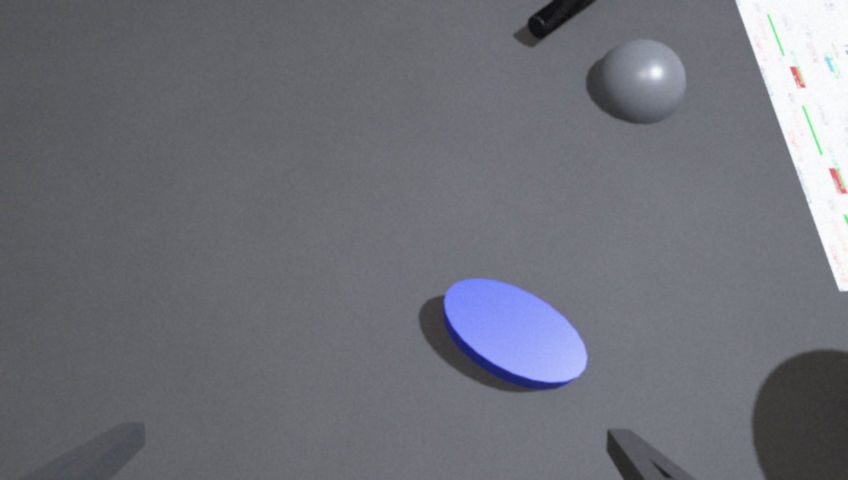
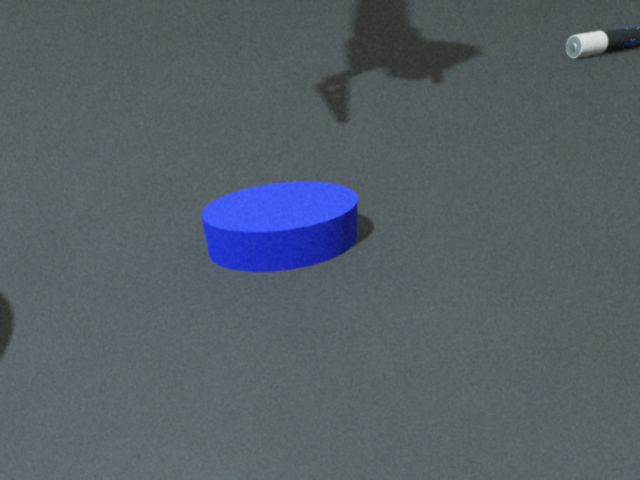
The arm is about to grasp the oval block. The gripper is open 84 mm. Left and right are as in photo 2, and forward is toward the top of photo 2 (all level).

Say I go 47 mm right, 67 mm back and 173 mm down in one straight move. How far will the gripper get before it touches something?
About 169 mm
